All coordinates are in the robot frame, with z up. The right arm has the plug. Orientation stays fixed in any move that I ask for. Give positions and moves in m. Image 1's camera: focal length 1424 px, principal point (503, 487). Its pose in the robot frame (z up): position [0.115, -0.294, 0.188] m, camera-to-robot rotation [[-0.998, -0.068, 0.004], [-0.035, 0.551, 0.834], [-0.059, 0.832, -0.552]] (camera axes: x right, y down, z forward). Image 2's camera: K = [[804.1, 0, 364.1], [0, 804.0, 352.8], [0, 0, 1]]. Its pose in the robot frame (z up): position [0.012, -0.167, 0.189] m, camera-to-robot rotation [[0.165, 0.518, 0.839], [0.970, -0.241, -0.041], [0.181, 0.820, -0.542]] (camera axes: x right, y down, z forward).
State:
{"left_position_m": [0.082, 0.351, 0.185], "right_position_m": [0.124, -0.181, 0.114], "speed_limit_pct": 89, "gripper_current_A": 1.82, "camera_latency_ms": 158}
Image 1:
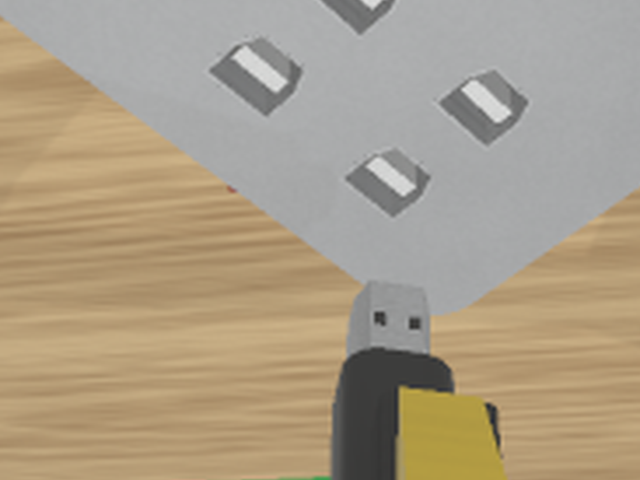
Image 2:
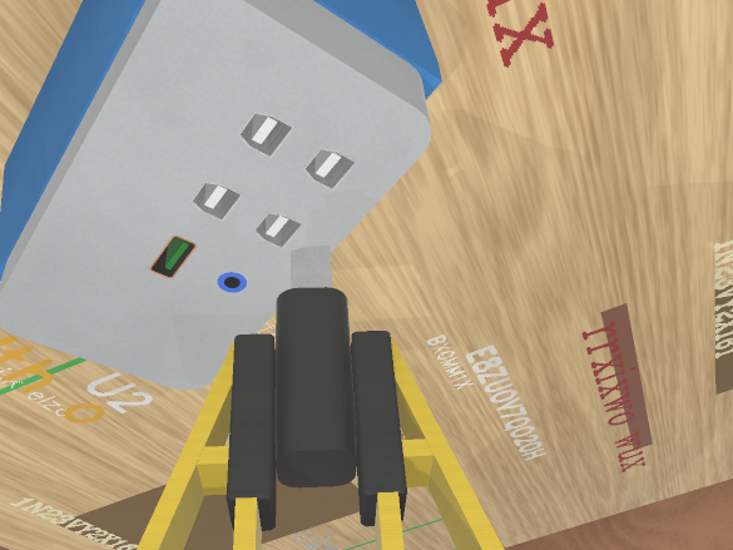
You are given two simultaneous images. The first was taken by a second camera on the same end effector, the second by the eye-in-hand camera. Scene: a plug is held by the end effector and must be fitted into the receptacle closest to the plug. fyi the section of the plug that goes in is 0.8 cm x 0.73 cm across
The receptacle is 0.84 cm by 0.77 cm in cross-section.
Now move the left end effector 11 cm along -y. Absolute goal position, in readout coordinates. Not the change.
[0.082, 0.241, 0.185]
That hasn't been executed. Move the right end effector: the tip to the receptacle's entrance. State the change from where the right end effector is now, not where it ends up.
[0.003, 0.007, -0.026]
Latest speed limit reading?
89%
